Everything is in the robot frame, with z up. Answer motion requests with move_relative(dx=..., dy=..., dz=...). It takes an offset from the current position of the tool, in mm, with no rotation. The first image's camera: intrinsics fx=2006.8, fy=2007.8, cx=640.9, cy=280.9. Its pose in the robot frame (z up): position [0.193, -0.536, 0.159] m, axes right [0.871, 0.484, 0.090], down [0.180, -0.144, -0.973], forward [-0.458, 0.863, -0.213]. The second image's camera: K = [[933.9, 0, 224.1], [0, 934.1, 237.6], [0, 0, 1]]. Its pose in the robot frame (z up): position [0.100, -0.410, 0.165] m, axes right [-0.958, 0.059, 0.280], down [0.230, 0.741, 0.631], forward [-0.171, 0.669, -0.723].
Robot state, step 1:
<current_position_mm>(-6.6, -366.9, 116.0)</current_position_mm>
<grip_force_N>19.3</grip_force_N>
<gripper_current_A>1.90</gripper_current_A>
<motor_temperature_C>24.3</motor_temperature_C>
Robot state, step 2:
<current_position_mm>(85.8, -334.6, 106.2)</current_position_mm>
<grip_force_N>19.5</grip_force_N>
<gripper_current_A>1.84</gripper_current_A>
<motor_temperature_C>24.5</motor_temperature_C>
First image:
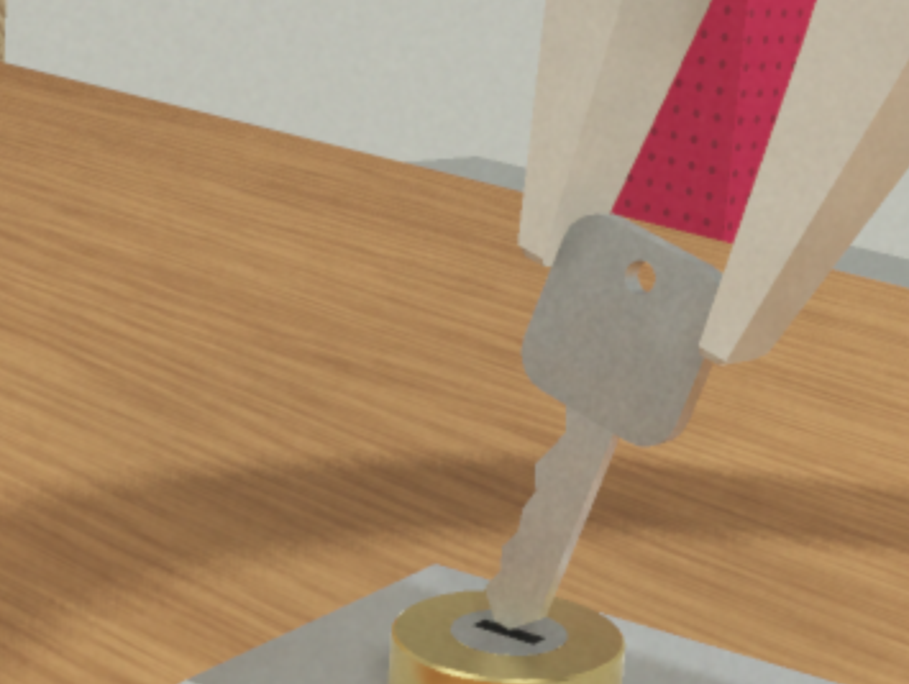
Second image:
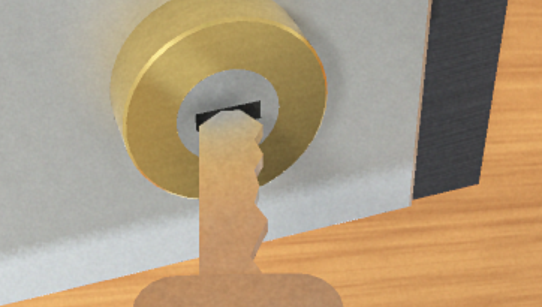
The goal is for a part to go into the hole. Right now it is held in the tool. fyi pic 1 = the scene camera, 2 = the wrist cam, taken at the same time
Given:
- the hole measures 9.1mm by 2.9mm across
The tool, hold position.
move_relative(dx=0.0, dy=0.0, dz=0.0)

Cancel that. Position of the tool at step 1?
(-6.6, -366.9, 116.0)

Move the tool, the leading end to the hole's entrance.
move_relative(dx=0.0, dy=0.9, dz=-1.5)

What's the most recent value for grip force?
19.5 N
